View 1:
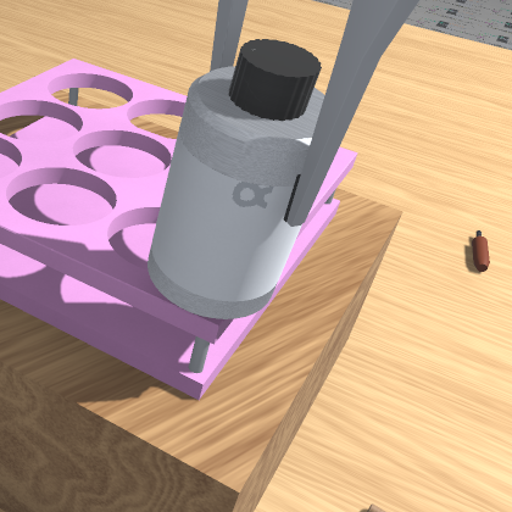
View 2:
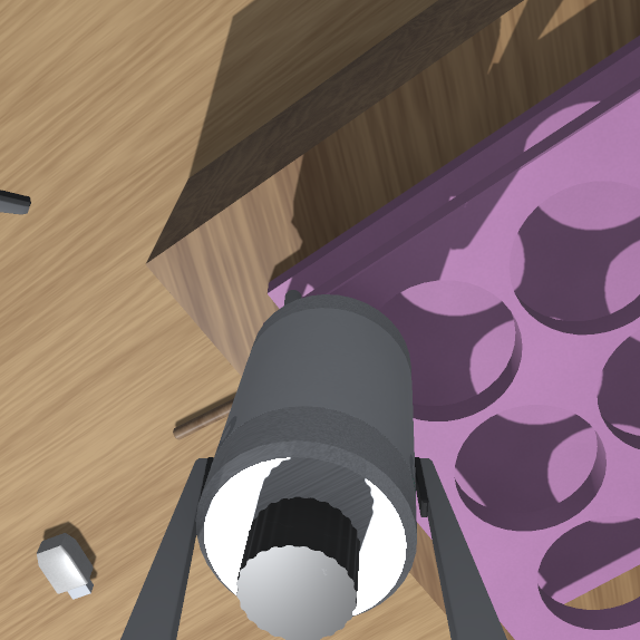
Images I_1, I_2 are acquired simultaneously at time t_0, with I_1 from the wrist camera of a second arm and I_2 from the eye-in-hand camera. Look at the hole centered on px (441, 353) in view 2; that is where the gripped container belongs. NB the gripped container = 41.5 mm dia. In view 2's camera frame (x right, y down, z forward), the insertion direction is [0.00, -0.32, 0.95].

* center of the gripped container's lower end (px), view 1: x=208, y=277
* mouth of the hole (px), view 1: x=166, y=238
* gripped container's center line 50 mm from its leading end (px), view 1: x=251, y=146
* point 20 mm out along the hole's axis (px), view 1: x=175, y=190
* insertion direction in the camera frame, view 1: [-0.09, 0.78, 0.62]
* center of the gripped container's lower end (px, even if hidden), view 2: x=330, y=363
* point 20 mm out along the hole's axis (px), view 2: x=454, y=395
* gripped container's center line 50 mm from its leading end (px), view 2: x=311, y=491
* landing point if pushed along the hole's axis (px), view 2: x=330, y=354
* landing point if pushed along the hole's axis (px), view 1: x=206, y=288
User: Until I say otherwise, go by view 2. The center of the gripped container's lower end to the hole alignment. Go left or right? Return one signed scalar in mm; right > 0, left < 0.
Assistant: +29.2
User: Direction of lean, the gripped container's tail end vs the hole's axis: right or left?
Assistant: left
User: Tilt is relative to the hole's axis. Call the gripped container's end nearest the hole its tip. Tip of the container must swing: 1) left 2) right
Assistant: 1
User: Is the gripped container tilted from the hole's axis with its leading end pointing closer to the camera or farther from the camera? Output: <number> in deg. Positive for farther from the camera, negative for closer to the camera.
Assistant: +1
